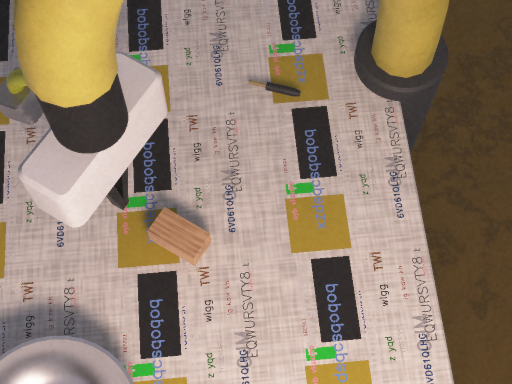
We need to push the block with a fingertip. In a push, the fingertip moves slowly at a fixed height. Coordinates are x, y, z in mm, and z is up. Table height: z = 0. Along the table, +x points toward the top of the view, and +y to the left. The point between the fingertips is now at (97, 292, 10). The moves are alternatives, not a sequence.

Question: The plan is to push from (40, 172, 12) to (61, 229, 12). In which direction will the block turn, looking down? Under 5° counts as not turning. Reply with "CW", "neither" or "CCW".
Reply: neither

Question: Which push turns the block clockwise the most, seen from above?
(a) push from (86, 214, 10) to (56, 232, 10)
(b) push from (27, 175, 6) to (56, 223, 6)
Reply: (a)

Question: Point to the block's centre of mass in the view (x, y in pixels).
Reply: (179, 236)

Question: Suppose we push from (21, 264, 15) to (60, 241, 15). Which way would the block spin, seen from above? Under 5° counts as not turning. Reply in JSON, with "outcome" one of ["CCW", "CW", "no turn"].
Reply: {"outcome": "no turn"}

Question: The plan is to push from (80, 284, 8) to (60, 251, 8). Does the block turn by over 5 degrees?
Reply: Yes

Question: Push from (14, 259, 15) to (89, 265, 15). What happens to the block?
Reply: It slides, and turns clockwise by about 35° (seen from above).

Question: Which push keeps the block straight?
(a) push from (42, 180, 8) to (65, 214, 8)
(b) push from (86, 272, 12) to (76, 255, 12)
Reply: (b)

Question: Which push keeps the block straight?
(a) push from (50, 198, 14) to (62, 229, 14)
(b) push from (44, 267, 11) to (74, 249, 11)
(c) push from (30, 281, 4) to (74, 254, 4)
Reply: (a)

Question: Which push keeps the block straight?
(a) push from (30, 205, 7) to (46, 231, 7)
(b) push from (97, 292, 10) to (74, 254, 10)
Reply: (b)
